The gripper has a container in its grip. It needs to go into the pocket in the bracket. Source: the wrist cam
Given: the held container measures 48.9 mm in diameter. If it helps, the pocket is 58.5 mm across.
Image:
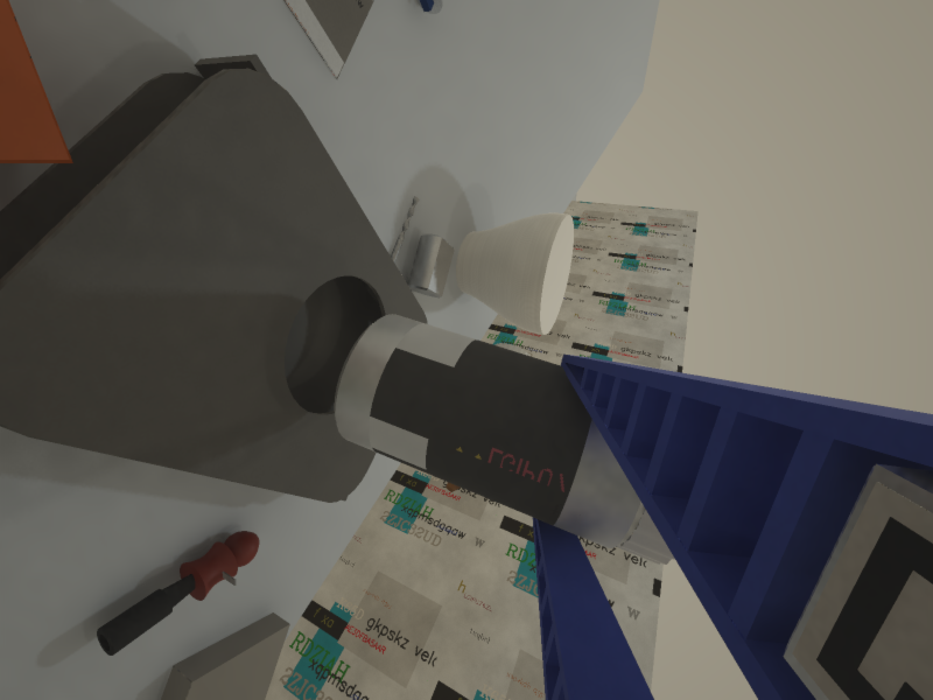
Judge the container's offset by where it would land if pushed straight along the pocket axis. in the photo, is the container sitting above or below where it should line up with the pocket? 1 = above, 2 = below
2
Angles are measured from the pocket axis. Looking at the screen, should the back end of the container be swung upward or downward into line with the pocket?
upward
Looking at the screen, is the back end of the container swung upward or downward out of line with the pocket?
downward
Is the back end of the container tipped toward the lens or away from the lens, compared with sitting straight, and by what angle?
Away from the lens, 8.6°
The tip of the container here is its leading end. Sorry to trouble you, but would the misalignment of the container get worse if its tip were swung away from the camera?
No
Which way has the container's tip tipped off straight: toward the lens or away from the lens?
Toward the lens, by 8.6°.
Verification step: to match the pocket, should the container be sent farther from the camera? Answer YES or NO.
YES
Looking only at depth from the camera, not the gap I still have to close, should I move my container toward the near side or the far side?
Toward the far side.
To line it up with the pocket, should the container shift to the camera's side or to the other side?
the other side
